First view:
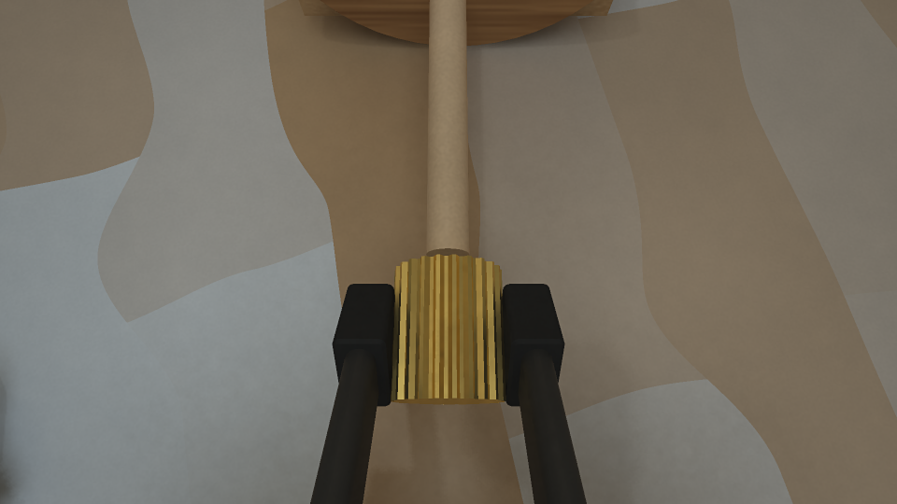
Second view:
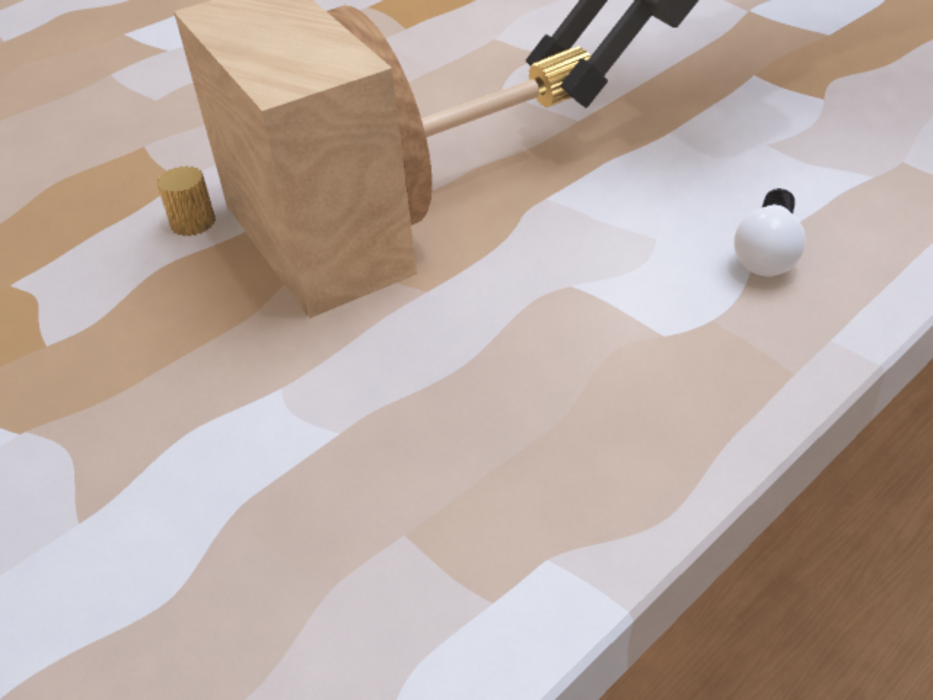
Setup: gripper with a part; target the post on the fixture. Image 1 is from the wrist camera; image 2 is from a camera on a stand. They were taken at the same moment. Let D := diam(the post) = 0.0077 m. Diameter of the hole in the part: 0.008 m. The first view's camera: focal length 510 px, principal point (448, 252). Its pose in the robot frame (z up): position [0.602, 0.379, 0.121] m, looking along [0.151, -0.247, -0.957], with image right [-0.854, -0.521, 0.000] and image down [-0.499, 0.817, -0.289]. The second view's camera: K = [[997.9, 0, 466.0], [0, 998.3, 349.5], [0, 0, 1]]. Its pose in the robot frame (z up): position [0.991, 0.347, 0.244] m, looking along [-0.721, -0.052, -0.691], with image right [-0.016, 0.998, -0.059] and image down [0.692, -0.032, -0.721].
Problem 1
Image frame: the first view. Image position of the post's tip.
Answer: (447, 254)
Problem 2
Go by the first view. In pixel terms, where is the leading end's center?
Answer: (448, 271)
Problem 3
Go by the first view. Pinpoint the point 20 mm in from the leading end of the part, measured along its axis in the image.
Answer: (448, 388)
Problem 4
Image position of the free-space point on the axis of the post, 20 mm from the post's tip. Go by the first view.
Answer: (447, 369)
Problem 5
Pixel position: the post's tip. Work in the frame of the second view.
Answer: (534, 88)
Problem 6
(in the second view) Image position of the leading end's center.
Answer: (540, 86)
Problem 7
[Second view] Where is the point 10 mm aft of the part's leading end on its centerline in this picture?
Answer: (560, 77)
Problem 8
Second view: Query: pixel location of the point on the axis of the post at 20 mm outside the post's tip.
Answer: (573, 74)
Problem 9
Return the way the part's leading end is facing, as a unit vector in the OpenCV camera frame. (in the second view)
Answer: [-0.86, 0.42, -0.30]
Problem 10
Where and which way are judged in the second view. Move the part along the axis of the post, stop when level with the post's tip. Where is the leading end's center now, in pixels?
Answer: (534, 88)
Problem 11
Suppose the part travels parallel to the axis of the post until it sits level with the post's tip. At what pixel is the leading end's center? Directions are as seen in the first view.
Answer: (448, 254)
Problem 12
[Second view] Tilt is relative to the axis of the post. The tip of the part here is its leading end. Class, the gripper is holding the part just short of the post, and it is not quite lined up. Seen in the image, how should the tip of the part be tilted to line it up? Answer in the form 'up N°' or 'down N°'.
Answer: up 2.2°
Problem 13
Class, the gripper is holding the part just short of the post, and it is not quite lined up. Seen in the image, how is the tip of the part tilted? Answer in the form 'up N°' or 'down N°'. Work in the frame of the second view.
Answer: down 2.2°
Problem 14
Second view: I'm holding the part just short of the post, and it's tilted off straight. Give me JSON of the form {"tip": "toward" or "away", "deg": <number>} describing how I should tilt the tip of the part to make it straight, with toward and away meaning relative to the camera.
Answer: {"tip": "toward", "deg": 1.5}
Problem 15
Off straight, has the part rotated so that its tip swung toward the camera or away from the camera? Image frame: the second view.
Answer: Away from the camera
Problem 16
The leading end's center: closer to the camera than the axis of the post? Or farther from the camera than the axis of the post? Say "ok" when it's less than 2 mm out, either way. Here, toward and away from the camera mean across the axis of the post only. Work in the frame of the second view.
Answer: ok
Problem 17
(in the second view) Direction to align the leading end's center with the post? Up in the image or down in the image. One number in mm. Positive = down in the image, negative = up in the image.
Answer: 0.1
